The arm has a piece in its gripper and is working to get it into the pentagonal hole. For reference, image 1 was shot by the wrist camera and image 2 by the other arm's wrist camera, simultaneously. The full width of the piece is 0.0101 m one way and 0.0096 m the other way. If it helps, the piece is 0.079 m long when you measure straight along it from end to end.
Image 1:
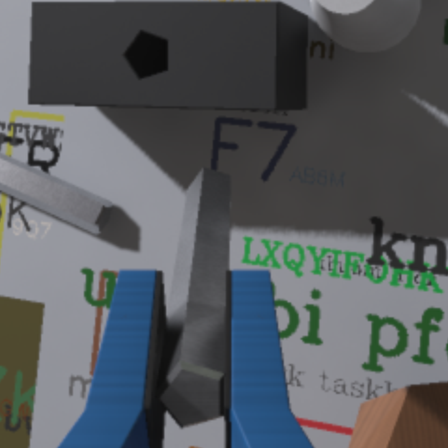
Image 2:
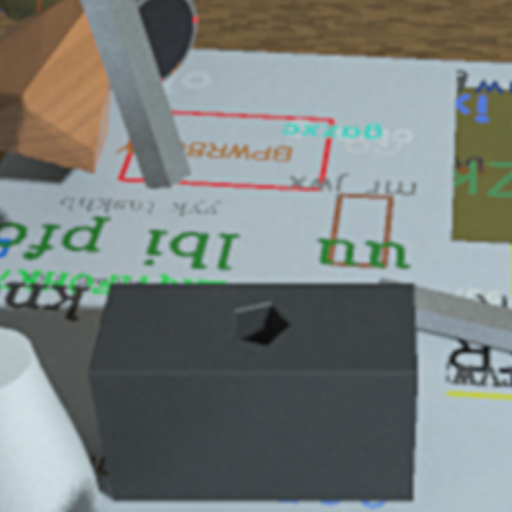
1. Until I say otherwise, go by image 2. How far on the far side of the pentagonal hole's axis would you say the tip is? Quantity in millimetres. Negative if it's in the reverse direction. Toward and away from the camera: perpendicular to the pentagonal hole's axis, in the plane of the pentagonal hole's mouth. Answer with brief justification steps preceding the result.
Image 2: tip at (169, 180), pentagonal hole at (259, 323)
Image 1: tip at (211, 187), pentagonal hole at (147, 55)
Let g be the gap along the axis, d the offset away from image 2's camera, and s the offset to the right in image 2
s ≈ -15.5 mm
In image 2 it looks 32.0 mm out along the axis: 0.71 g + 0.71 d + 0.03 s = 32.0
In image 1 it looks 27.0 mm across the axis (down is positive): 0.96 d + 0.28 s = 27.0
Solving: g = 13.1 mm, d = 32.6 mm
So: 32.6
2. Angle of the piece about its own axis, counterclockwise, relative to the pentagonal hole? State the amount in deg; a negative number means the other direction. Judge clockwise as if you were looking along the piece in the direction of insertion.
0
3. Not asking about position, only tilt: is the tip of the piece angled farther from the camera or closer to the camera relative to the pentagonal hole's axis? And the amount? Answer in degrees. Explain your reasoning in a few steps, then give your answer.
If it were straight, the piece would be seen about 52° from end-on
It's seen about 70° from end-on
Its back end leans 70 - 52 = 18° farther from the camera, so its tip points closer to the camera
So: closer, 18 deg
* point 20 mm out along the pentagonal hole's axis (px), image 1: (116, 51)
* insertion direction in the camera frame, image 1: [0.25, 0.08, 0.96]
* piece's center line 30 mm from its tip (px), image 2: (124, 50)
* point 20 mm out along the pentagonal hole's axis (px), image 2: (253, 249)
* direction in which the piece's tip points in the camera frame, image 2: [0.23, 0.89, 0.39]
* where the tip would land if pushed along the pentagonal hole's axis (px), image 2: (175, 228)
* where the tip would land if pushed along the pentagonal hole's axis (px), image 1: (227, 182)
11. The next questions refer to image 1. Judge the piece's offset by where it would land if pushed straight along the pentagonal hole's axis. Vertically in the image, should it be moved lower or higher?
Higher
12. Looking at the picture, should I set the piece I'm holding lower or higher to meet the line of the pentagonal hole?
higher
